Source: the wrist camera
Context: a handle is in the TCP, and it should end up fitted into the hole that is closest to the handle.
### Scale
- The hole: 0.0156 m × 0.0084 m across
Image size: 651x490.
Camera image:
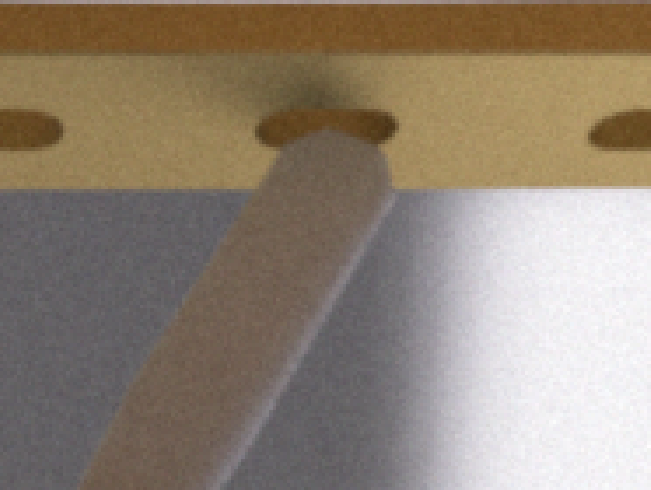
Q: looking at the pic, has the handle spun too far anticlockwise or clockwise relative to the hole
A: anticlockwise

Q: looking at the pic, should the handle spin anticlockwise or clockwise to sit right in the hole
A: clockwise

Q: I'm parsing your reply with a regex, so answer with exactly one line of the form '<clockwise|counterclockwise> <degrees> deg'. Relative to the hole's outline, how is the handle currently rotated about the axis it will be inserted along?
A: counterclockwise 8 deg

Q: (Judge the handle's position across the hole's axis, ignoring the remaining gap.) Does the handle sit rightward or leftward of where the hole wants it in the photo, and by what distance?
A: Rightward, 3 mm

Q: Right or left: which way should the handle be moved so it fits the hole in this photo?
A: left

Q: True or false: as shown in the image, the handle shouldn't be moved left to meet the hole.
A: False

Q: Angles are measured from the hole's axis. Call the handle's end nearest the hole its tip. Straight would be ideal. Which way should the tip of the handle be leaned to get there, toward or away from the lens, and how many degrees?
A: Toward the lens, 9°

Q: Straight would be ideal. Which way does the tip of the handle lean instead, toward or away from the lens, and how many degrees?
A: Away from the lens, 9°

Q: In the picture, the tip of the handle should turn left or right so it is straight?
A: left
